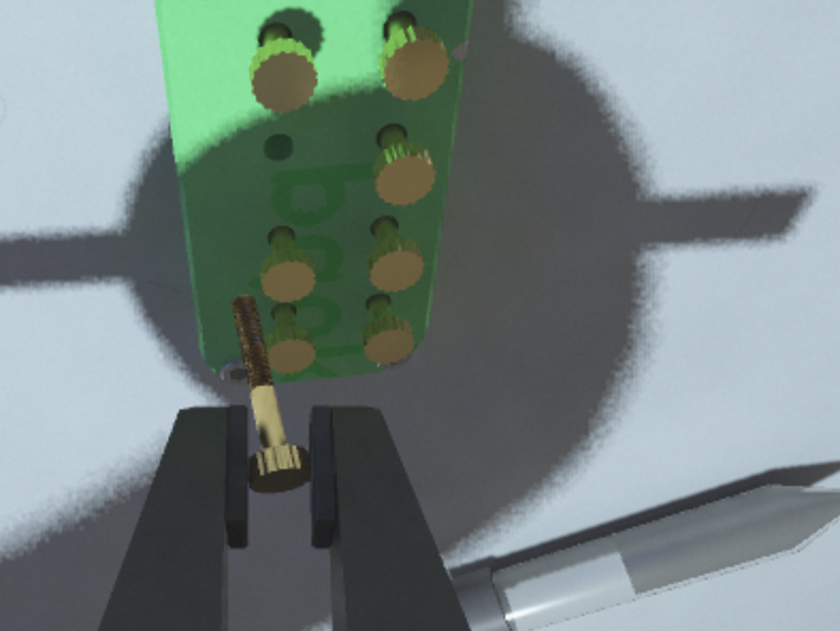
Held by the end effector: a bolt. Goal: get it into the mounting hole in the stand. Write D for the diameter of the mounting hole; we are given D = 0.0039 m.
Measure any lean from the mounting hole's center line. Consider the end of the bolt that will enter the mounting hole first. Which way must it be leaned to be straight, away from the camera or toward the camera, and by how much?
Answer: Away from the camera, 15°
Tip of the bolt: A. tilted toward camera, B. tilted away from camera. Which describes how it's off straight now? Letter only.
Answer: A
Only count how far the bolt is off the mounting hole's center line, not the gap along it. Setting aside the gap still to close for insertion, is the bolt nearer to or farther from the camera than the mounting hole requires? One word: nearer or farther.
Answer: farther
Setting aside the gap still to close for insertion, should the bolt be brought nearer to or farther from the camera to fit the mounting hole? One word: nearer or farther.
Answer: nearer
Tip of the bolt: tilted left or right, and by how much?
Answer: Left by 4°
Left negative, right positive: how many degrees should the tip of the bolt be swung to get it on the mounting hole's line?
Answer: 4°
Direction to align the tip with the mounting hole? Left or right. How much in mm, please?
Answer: Right, 7.1 mm
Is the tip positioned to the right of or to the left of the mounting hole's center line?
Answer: Left
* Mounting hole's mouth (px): [278, 147]
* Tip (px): [243, 301]
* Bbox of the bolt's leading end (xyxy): [231, 294, 255, 307]
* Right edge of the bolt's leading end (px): [255, 298]
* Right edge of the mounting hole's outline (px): [294, 145]
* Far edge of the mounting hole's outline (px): [280, 160]
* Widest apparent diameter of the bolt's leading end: 25 px
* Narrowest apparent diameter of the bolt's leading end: 13 px
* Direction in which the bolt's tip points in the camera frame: [-0.18, -0.89, 0.41]
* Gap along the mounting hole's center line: 17.1 mm
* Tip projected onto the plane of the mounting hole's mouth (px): [232, 211]
